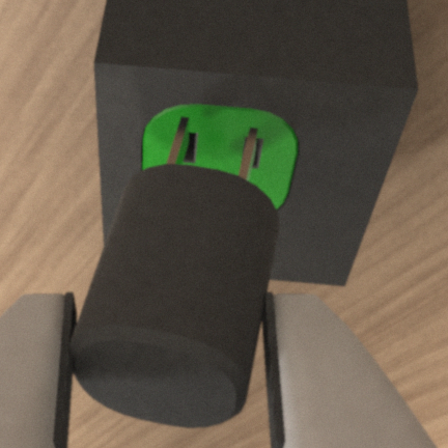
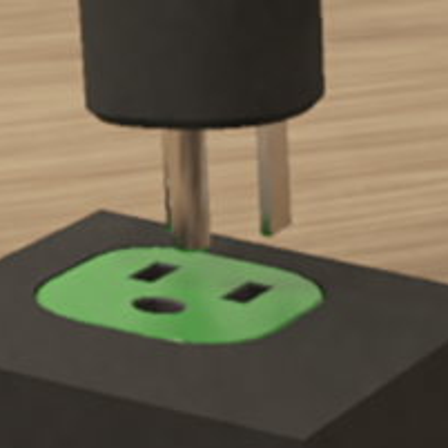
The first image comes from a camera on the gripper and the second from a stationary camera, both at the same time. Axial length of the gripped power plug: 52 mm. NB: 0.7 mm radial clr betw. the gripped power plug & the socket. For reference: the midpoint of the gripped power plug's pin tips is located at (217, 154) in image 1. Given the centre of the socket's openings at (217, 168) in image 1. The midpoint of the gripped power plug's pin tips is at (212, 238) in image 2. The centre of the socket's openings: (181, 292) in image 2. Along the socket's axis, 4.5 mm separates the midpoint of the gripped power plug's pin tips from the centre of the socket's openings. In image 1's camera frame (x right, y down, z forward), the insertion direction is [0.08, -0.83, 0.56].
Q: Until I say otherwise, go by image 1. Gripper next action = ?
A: Tilt the gripped power plug's tail end 8° right, pivoting on its tip. Move the gripped power plug 9 mm to the far side. Then push it straight in.
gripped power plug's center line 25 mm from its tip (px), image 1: (190, 254)
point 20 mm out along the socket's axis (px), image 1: (212, 246)
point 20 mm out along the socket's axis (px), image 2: (191, 132)
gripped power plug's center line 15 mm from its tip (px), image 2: (206, 117)
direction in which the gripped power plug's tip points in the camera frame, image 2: [0.04, 0.94, 0.34]
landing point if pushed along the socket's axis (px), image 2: (209, 274)
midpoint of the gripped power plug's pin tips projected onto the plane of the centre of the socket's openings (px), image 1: (218, 136)
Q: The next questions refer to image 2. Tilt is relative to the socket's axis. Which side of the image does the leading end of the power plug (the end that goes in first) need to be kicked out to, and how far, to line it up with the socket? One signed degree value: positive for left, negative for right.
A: 7°
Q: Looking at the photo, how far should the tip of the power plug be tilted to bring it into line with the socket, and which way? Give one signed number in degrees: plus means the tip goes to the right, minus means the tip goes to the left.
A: -7°
